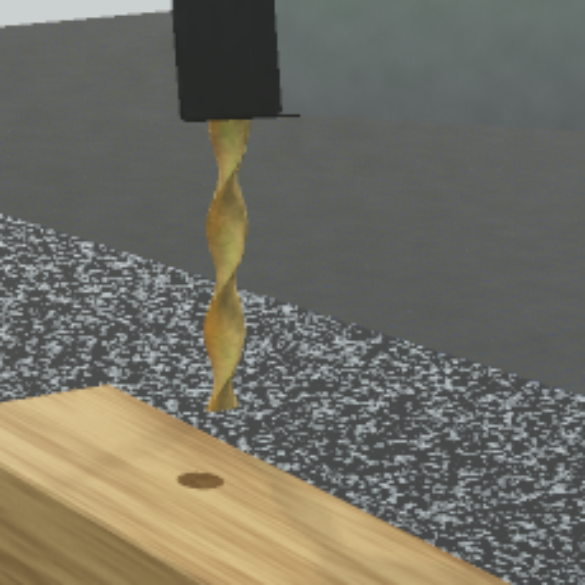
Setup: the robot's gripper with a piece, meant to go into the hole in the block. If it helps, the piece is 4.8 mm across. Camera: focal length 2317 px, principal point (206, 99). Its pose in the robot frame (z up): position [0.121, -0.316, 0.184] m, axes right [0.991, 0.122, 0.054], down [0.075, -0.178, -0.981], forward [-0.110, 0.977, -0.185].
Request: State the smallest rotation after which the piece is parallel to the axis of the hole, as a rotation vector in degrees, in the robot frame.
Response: [3, 2, 0]

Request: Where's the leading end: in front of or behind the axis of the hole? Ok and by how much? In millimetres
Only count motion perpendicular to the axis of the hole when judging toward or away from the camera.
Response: Behind, 23.9 mm

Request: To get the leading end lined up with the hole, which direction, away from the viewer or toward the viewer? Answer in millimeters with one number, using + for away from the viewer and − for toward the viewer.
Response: -23.9

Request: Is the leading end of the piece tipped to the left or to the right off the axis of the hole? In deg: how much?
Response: Right, 2 deg

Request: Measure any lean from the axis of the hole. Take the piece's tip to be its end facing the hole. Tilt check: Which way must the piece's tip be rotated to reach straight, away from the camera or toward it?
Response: The tip must be rotated 3° away from the camera.

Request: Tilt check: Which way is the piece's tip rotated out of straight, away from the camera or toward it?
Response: The tip is rotated 3° toward the camera.

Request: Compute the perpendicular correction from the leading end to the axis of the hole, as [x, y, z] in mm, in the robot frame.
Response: [0.5, -24.0, 0.0]

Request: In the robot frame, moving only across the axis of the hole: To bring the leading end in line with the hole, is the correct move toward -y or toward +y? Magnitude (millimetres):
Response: -y, 24.0 mm

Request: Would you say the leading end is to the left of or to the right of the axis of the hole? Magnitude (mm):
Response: Right, 1.9 mm

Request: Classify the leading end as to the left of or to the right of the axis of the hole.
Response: Right

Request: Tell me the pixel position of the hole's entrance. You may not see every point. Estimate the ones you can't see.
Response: (200, 480)

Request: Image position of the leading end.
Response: (222, 407)

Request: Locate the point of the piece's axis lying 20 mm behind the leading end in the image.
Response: (226, 235)

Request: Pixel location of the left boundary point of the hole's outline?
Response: (176, 479)

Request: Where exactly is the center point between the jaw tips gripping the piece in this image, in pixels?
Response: (183, 42)

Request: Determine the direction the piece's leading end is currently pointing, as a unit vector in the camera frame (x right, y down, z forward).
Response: [-0.02, 0.99, 0.13]
